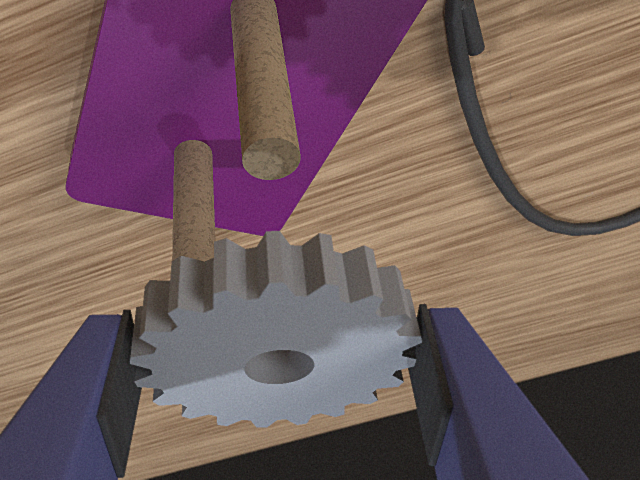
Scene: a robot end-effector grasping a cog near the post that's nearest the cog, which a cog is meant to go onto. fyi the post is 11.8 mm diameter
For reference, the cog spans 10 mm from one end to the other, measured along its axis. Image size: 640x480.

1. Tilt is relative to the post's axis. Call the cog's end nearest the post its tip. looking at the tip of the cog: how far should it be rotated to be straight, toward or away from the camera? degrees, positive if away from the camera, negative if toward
-2°
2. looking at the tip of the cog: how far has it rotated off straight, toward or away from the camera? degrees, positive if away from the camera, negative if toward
+2°
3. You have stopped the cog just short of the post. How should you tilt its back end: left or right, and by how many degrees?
Right, 2°
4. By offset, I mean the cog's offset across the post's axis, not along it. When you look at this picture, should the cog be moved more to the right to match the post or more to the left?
right
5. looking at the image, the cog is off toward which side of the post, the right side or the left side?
the left side
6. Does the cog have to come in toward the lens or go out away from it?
in
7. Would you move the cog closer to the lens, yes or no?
Yes
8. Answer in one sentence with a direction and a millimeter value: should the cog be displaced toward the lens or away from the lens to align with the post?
It should be displaced 10.7 mm toward the lens.
